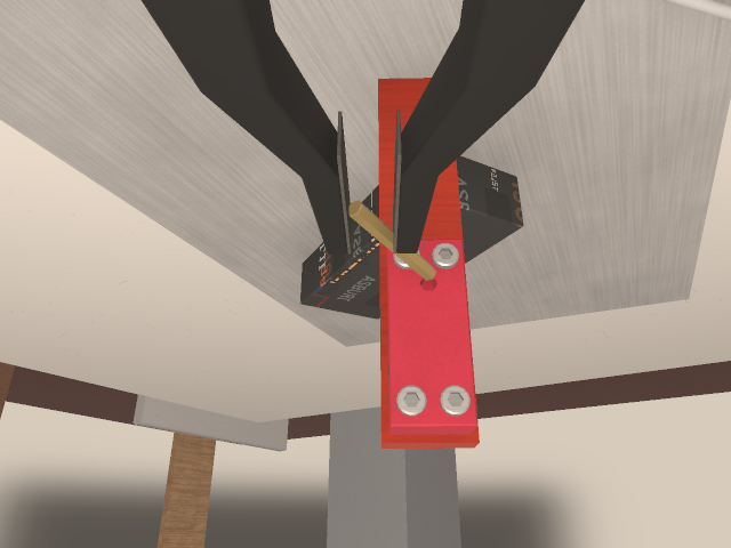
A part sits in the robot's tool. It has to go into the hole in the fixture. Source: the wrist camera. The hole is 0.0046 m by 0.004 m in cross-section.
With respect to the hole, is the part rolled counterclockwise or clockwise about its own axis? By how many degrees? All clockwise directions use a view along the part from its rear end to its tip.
0°

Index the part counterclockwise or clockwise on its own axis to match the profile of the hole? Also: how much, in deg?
0°

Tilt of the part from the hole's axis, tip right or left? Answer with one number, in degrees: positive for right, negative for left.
30

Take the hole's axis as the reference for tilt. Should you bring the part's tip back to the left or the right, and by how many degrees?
The left, 30°

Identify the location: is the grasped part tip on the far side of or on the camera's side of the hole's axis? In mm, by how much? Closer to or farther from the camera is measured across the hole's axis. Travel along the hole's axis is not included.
far side, 1.3 mm

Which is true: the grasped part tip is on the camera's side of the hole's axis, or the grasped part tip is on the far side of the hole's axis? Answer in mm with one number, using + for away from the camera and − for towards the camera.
1.3

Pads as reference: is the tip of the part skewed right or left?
right

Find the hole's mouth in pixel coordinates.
(428, 283)

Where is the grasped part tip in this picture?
(429, 273)

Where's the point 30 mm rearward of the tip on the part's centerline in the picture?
(366, 218)

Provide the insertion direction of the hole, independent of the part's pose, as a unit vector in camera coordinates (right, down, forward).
[0.02, 0.43, 0.90]

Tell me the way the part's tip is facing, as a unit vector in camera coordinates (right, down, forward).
[0.53, 0.38, 0.76]

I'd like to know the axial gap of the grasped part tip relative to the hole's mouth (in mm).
2.8 mm

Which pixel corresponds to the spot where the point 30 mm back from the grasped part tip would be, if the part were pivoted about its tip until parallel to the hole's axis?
(441, 209)

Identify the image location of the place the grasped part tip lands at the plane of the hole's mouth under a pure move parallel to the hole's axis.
(429, 278)

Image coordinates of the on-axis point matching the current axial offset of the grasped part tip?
(429, 278)
